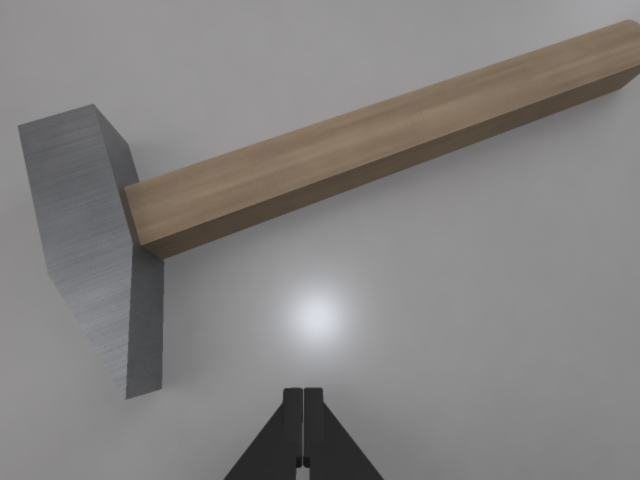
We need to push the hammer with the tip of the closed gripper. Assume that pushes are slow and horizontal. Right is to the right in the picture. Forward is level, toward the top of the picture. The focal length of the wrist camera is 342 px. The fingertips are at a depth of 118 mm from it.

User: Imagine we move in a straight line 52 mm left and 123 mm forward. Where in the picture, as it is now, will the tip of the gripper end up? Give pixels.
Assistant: (190, 92)

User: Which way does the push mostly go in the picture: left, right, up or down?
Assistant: up

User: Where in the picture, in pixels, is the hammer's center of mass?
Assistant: (150, 211)

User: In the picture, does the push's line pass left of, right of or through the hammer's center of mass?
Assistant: Right of it

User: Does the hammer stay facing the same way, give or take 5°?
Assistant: No.

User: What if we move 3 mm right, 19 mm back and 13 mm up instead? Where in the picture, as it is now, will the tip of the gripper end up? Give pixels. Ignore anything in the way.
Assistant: (312, 469)

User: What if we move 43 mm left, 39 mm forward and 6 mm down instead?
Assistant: (193, 283)

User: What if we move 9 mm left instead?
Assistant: (275, 393)

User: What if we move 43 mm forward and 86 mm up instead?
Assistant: (307, 140)

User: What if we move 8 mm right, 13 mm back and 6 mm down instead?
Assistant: (326, 431)
